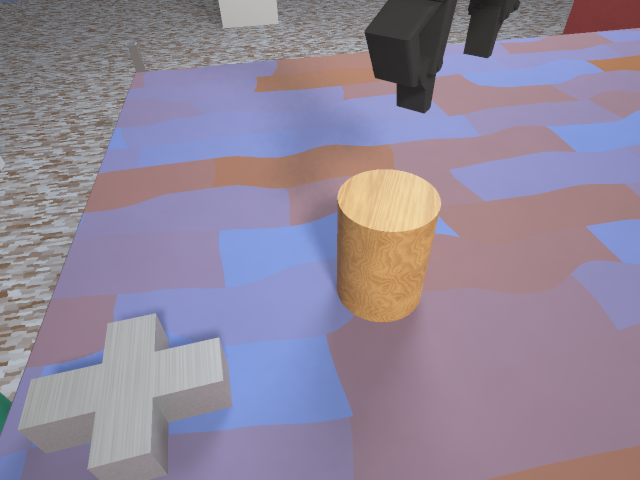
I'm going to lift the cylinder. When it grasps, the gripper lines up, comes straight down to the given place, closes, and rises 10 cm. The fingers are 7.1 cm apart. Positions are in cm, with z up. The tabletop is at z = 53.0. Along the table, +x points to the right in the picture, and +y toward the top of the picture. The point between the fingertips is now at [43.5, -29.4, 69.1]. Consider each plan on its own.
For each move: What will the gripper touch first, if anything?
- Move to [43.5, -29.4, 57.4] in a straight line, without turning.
The cylinder
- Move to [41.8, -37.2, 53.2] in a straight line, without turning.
The cylinder
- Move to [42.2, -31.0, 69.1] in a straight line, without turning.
Nothing
